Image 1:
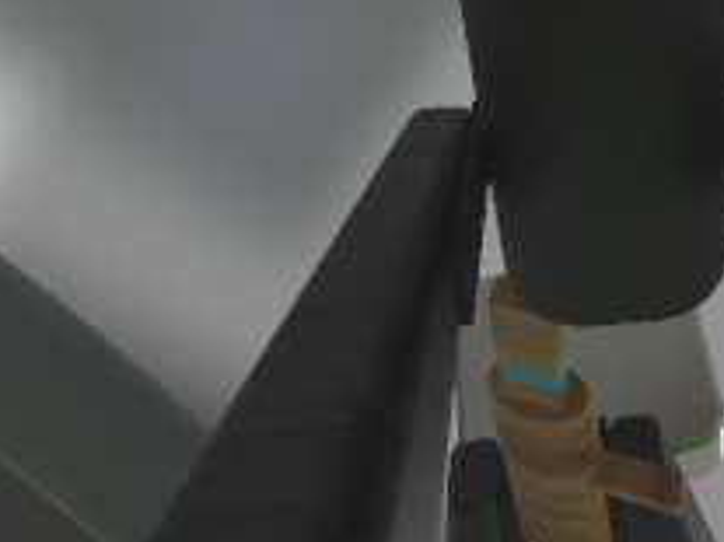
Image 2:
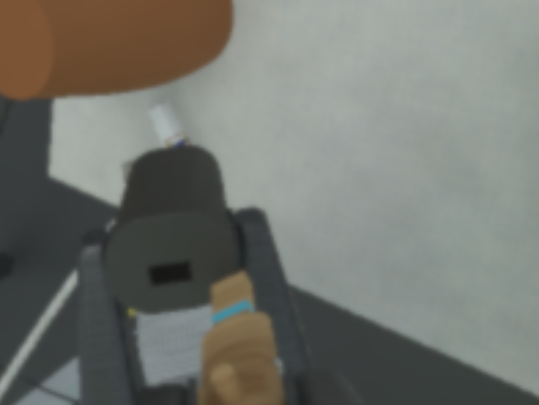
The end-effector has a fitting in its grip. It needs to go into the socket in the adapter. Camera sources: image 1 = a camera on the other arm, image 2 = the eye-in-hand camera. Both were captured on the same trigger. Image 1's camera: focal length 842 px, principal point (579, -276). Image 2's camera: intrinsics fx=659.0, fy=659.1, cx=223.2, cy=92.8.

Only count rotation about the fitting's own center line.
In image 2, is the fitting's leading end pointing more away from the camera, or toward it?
away
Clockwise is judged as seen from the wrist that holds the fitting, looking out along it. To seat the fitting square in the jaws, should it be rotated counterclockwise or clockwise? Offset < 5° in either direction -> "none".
clockwise
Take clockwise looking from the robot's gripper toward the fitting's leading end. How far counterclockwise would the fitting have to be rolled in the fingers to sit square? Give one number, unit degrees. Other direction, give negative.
-21
